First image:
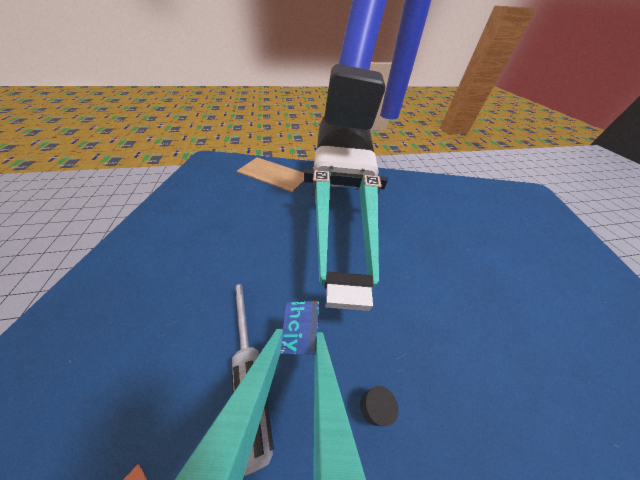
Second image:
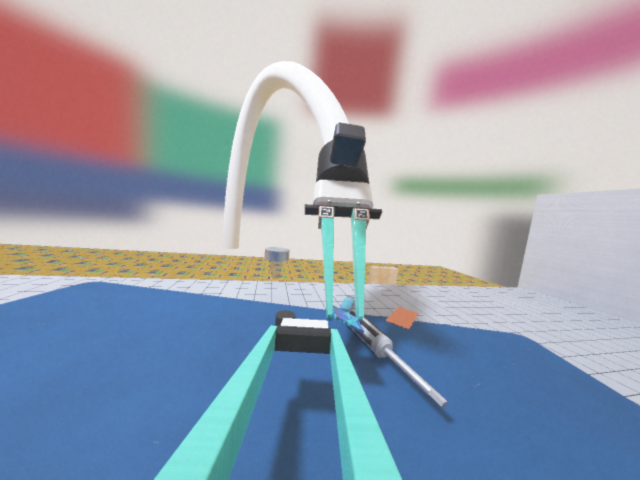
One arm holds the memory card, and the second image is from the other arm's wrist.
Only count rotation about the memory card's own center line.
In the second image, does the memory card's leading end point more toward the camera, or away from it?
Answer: Toward

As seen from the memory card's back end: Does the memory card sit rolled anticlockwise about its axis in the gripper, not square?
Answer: Yes
